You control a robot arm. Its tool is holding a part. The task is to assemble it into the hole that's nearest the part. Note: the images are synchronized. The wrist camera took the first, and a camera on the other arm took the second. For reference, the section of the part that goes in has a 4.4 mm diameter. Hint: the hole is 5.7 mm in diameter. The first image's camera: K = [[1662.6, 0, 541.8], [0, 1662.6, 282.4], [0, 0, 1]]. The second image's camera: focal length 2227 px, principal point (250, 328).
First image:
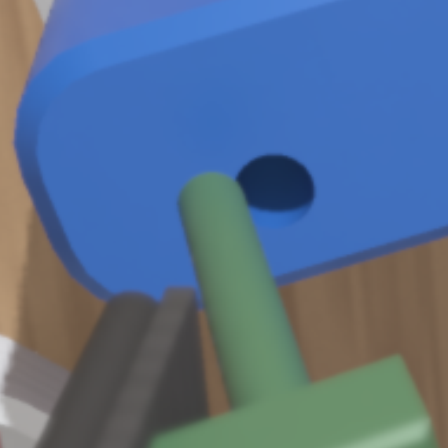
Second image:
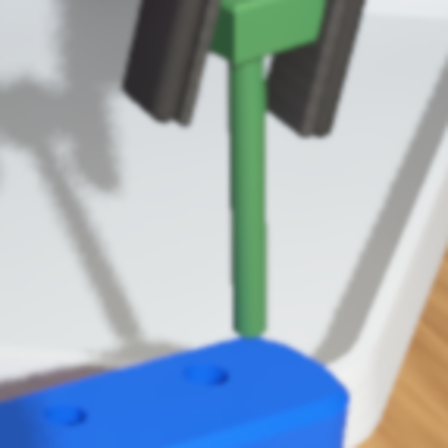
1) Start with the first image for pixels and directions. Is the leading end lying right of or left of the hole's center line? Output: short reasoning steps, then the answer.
Leading end at (210, 199), hole at (274, 191)
Gap along the axis ≈ 6.3 mm
Pushed straight in, it lands at (211, 164)
Its miss has a component of 62.7 px left
Scale that way ≈ 14.41 px/mm
Offset = 62.7 / 14.41 = 4.4 mm
=> Left
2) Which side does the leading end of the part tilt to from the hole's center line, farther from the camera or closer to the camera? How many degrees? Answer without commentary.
1 deg farther
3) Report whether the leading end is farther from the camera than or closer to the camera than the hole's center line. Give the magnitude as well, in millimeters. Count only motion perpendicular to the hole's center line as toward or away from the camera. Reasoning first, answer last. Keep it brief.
The first image: leading end at (210, 199), hole at (274, 191)
The second image: leading end at (250, 332), hole at (205, 374)
Let g be the gap along the axis, d the offset away from the first image's camera, and s the offset to the right in the first image
s ≈ -4.4 mm
In the first image it looks 0.4 mm out along the axis: 0.39 g + 0.92 d + 0.04 s = 0.4
In the second image it looks 5.6 mm out along the axis: 0.89 g + 0.42 d - 0.18 s = 5.6
Solving: g = 6.4 mm, d = -2.1 mm
=> 2.1 mm closer
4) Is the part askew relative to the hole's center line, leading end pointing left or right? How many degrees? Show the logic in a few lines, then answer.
Leading end at (210, 199)
30 mm back along its center line: (278, 420)
If it were straight, that would be at (202, 433)
The difference has a component of 75.9 px right
At about 19.97 px/mm, that's 75.9 / 19.97 = 3.8 mm
Its tail end leans asin(3.8 / 30) = 7° that way, so its leading end points left
=> 7 deg left
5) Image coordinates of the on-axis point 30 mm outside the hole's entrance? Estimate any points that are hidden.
(285, 404)
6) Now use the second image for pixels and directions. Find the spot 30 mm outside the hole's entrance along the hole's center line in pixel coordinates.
(228, 144)
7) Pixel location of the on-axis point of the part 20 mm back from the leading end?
(247, 182)
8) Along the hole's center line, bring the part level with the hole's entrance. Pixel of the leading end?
(245, 379)
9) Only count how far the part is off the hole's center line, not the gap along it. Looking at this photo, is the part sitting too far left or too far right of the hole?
It's sitting too far right.
